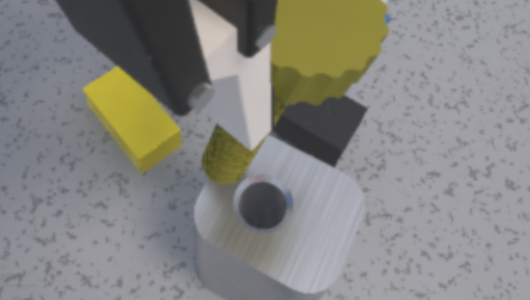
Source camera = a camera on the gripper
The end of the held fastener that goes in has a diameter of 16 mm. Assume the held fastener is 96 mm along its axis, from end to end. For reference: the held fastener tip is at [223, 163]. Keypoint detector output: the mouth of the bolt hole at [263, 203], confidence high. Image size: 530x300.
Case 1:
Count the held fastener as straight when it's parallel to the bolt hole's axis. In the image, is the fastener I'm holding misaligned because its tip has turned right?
No

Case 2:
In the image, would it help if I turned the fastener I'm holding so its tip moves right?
Yes

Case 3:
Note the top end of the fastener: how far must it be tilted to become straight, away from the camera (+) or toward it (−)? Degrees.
-2.0°

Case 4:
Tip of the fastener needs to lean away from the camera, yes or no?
Yes

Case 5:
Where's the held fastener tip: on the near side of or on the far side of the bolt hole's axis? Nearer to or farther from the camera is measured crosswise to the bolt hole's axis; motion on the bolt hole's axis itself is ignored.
Far side

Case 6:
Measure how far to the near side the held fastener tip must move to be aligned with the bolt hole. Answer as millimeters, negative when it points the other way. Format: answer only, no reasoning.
11

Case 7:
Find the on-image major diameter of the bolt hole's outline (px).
49 px

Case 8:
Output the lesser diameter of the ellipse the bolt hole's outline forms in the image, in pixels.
47 px

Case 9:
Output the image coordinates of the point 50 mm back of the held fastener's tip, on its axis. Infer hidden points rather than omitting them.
[258, 96]

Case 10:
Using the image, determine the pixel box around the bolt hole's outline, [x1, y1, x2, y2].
[239, 179, 287, 227]

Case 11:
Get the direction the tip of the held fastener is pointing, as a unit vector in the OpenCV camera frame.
[-0.24, 0.54, 0.80]

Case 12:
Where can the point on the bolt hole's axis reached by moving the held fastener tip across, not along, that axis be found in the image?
[263, 201]

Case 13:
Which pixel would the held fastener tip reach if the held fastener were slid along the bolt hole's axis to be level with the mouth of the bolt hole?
[223, 164]
